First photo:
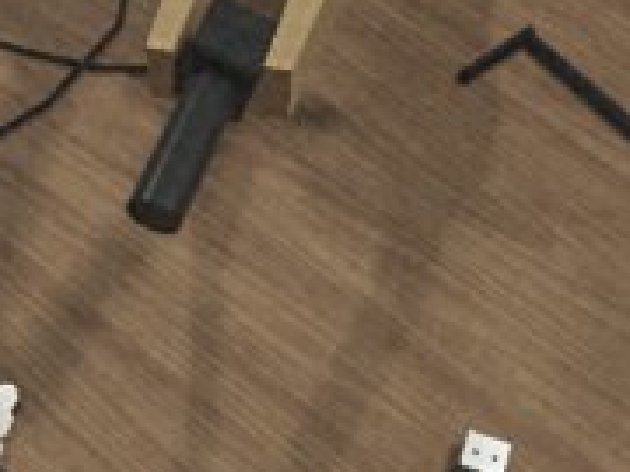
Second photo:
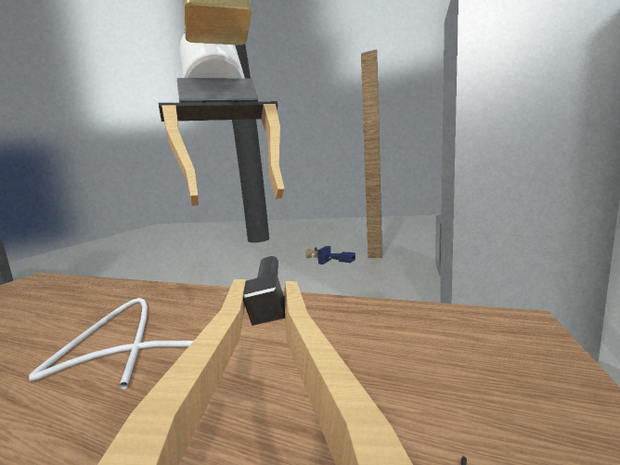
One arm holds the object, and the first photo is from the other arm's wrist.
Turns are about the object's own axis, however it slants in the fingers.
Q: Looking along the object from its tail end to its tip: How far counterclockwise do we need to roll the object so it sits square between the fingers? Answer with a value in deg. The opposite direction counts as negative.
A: -18
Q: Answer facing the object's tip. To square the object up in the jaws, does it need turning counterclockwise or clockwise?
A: Counterclockwise
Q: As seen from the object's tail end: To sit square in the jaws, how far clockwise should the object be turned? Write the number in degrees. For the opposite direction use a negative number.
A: +18
